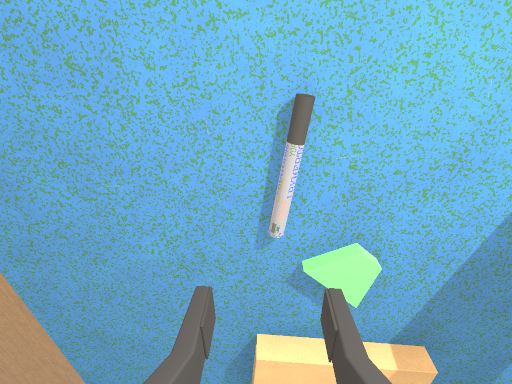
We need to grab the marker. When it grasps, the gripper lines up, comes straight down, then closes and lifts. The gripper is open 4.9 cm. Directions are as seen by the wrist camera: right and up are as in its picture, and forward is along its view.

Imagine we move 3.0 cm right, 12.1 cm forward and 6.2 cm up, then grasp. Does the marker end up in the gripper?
No.
